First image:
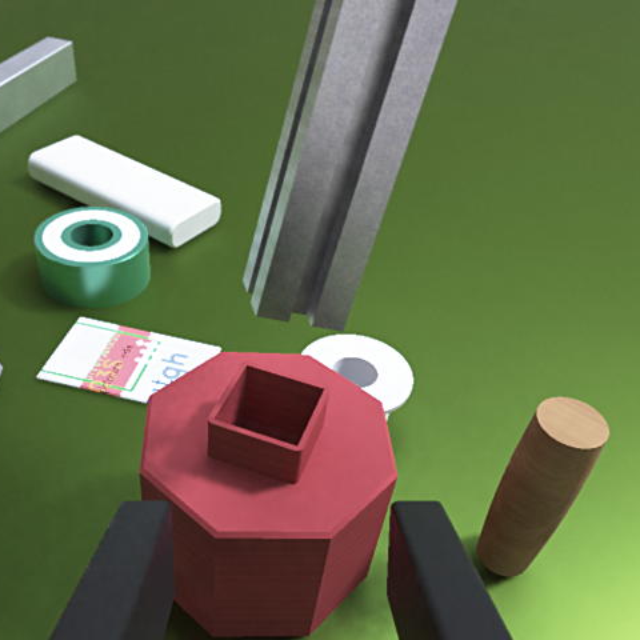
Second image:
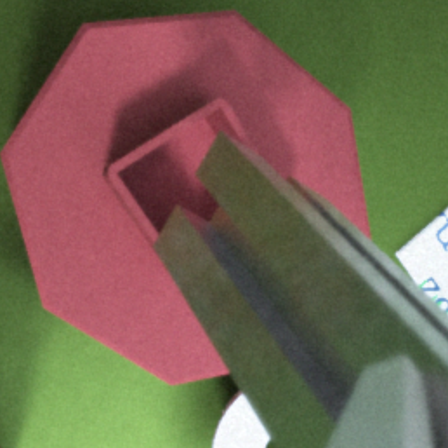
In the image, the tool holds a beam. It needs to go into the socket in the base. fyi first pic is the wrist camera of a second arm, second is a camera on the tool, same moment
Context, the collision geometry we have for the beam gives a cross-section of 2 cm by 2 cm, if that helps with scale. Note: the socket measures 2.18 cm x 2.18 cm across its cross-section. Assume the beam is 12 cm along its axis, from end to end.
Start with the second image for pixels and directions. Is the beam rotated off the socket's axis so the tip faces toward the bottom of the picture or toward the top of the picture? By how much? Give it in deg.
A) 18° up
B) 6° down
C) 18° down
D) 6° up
A
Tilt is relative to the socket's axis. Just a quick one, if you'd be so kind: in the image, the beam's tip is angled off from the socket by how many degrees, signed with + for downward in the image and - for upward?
-18°
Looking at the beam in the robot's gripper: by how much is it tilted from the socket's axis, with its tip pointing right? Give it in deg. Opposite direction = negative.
-4
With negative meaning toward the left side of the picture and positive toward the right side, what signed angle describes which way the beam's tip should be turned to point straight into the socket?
+4°
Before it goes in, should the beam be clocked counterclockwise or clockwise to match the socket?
clockwise
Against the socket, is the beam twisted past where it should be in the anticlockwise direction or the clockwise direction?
anticlockwise
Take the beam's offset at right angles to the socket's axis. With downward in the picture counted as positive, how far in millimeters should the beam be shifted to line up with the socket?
-3.8 mm
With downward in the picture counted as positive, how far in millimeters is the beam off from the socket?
+3.8 mm
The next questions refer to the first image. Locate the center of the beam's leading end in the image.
(291, 305)
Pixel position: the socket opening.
(270, 403)
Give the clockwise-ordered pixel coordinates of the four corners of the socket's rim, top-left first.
(246, 365), (324, 388), (297, 446), (213, 419)
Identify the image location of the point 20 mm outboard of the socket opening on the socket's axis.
(276, 342)
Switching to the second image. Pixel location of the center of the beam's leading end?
(242, 221)
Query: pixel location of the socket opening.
(205, 196)
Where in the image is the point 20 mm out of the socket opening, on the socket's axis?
(225, 196)
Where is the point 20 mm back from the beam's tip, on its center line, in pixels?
(282, 271)
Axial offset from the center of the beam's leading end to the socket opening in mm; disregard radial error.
29.0 mm
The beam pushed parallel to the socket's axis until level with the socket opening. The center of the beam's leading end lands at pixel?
(210, 217)
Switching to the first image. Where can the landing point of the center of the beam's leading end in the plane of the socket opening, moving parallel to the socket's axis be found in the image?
(280, 396)
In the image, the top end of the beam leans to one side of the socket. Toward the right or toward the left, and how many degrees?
Toward the right, 10°
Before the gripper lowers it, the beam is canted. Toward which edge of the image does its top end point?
Right
